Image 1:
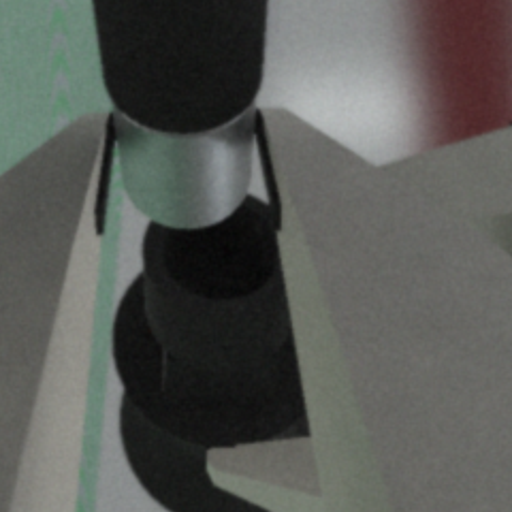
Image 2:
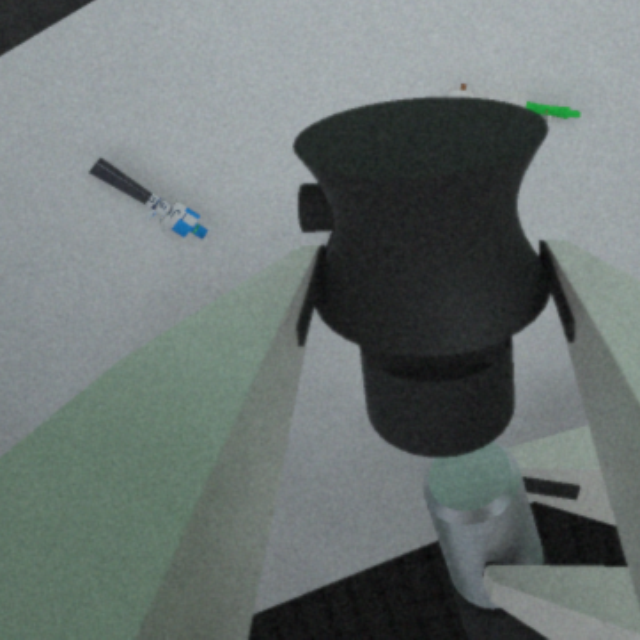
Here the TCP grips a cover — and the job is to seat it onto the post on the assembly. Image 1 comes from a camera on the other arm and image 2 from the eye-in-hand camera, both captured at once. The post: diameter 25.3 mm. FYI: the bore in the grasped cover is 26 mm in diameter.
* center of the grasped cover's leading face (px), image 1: (219, 246)
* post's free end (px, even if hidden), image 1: (186, 173)
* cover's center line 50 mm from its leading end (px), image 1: (217, 380)
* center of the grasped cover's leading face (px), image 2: (440, 399)
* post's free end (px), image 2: (468, 472)
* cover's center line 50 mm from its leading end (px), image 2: (424, 199)
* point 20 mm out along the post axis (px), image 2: (449, 409)
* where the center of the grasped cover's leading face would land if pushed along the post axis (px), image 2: (470, 495)
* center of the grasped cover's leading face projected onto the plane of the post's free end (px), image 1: (220, 171)
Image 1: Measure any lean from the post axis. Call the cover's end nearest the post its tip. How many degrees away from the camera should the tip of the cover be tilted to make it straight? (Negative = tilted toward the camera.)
-11°
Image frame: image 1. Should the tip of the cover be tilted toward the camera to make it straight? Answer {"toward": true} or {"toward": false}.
{"toward": true}
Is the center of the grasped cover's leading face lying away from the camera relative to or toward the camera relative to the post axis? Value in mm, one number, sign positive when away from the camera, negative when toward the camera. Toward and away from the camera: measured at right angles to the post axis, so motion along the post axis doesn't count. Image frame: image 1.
0.5
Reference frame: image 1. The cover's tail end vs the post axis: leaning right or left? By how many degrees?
0°
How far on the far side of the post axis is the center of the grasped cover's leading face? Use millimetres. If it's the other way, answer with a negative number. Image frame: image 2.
-6.5
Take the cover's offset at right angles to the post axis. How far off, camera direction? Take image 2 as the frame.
6.5 mm too close to the camera.
